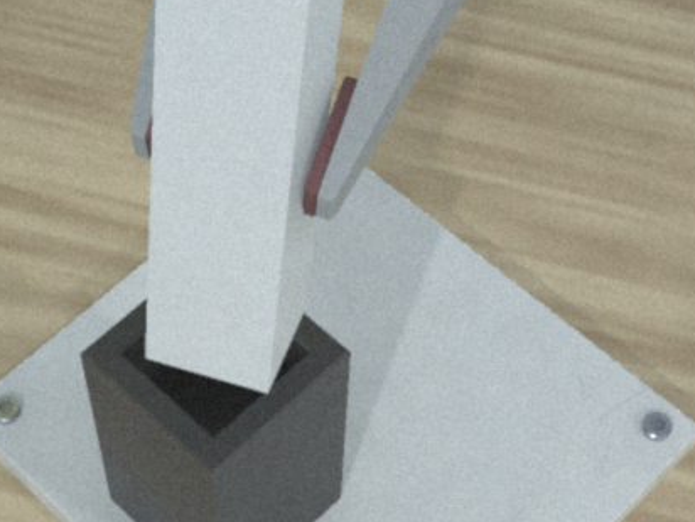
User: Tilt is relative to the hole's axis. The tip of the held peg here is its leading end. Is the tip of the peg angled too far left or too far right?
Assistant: Too far left

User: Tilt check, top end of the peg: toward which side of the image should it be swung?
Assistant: Left

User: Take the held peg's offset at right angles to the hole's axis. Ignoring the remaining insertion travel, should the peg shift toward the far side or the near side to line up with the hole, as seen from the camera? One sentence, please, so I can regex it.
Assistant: It should shift toward the far side.

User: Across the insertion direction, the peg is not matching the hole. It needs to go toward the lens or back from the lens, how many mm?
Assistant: Back from the lens, 4 mm.

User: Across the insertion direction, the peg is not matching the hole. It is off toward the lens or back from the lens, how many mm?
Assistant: Toward the lens, 4 mm.

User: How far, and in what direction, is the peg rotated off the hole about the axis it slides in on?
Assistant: 27 degrees counterclockwise

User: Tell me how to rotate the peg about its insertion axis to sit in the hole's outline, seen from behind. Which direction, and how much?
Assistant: Clockwise, 27 degrees

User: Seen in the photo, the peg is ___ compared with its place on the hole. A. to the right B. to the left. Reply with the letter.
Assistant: A

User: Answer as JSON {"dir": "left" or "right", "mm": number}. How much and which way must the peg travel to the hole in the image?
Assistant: {"dir": "left", "mm": 2}

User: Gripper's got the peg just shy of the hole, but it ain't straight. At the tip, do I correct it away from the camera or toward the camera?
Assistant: Away

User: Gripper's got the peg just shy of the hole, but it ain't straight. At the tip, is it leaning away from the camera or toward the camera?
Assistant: Toward
